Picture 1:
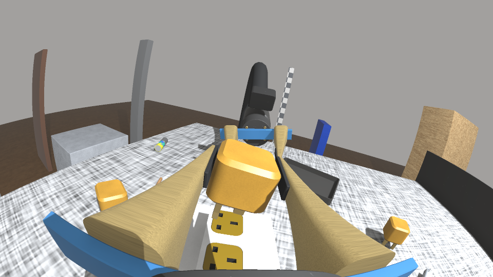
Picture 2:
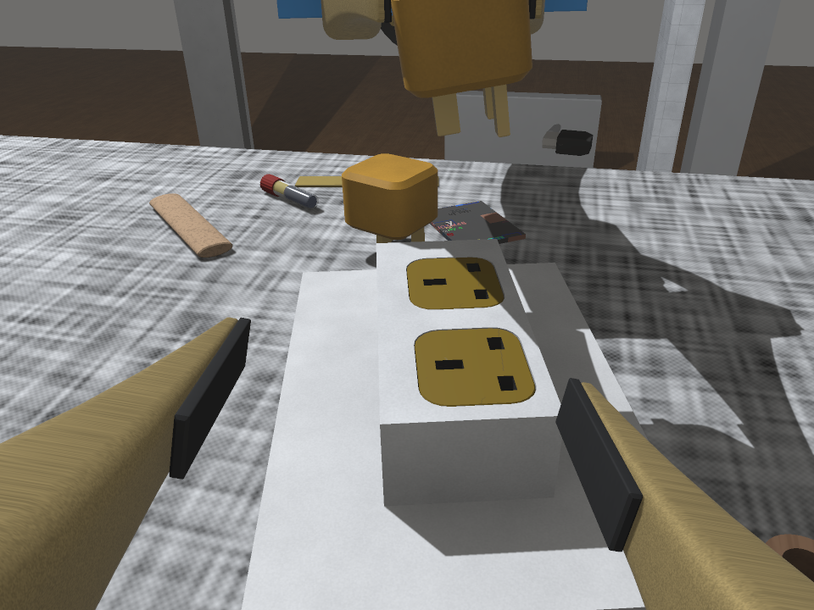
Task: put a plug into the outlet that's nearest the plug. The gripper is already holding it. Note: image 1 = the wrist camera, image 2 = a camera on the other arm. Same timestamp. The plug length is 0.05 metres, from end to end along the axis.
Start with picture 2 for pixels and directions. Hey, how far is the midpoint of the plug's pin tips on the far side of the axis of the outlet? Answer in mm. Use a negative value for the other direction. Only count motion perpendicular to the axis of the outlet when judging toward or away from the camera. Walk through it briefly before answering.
Picture 2: lower end at (470, 129), outlet at (453, 281)
Picture 1: lower end at (228, 210), outlet at (223, 259)
Let g be the gap along the axis, d the offset away from picture 2's camera, and s the offset to the right in picture 2
s ≈ 4.6 mm
In picture 2 it looks 52.7 mm out along the axis: 0.87 g + 0.49 d = 52.7
In picture 1 it looks 37.6 mm out along the axis: 0.58 g - 0.82 d + 0.03 s = 37.6
Solving: g = 61.7 mm, d = -2.0 mm
Final answer: -2.0
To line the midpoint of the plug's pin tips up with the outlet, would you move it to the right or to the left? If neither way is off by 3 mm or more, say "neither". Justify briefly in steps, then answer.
Lower end at (470, 129), outlet at (453, 281)
Gap along the axis ≈ 61.7 mm
Pushed straight in, it lands at (465, 284)
Its miss has a component of 11.7 px to the right
Scale that way ≈ 2.52 px/mm
Offset = 11.7 / 2.52 = 4.6 mm
Final answer: Left
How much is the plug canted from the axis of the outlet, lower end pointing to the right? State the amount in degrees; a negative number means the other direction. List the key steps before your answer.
Lower end at (470, 129)
30 mm back along its center line: (460, 39)
If it were straight, that would be at (473, 38)
The difference has a component of 13.0 px to the left
At about 3.1 px/mm, that's 13.0 / 3.1 = 4.2 mm
Its back end leans asin(4.2 / 30) = 8° that way, so its lower end points to the right
Final answer: +8
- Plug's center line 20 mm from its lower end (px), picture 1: (236, 190)
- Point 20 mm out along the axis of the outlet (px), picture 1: (226, 247)
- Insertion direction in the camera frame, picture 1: [-0.20, 0.94, 0.27]
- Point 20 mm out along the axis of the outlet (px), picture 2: (454, 235)
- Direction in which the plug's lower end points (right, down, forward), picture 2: [0.16, 0.84, 0.51]
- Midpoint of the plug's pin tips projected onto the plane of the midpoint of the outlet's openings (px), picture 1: (219, 256)
